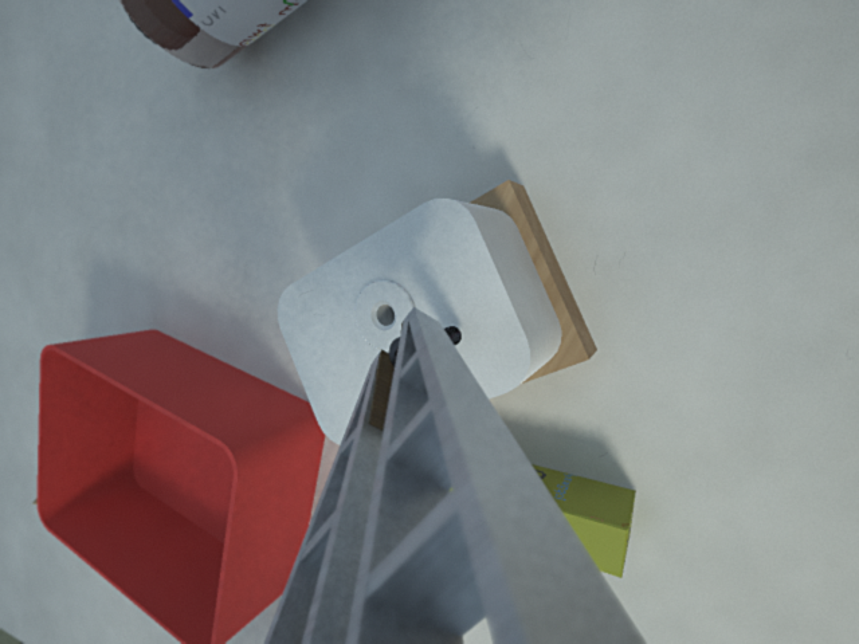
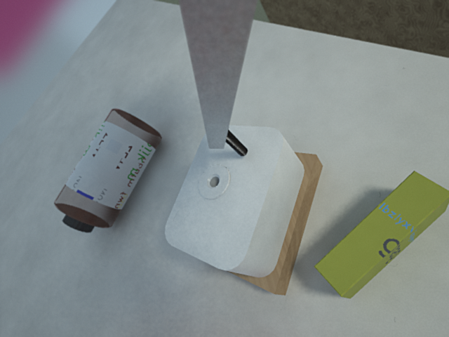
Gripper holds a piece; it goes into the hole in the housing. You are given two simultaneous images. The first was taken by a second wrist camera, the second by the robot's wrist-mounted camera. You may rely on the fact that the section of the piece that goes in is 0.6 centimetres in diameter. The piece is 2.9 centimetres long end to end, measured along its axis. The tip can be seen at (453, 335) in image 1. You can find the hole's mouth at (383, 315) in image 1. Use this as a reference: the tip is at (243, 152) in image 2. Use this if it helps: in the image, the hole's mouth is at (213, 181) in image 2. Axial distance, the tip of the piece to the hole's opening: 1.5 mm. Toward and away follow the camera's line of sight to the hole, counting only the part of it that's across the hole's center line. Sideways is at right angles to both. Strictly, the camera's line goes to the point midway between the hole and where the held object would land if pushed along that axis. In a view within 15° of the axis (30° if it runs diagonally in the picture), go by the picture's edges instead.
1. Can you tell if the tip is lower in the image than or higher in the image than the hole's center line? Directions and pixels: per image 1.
lower

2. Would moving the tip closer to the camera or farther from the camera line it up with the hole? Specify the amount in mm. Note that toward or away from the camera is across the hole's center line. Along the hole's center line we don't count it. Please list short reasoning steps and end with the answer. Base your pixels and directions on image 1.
Image 1: tip at (453, 335), hole at (383, 315)
Image 2: tip at (243, 152), hole at (213, 181)
Let g be the gap along the axis, d the offset away from image 1's camera, and s the offset downward in image 1
s ≈ 11.6 mm
In image 1 it looks -18.7 mm out along the axis: 0.55 g + 0.84 d - 0.06 s = -18.7
In image 2 it looks -5.3 mm out along the axis: 0.67 g - 0.1 d - 0.74 s = -5.3
Solving: g = 1.6 mm, d = -22.4 mm
So: 22.4 mm farther
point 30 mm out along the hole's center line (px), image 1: (323, 328)
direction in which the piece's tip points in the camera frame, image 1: [0.45, -0.14, 0.88]
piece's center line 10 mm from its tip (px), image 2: (235, 144)
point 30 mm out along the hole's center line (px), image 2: (181, 159)
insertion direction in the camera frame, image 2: [0.52, 0.41, 0.75]
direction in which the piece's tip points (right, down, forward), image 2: [0.51, 0.40, 0.76]
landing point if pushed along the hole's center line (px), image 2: (244, 153)
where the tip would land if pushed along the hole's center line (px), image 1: (455, 334)
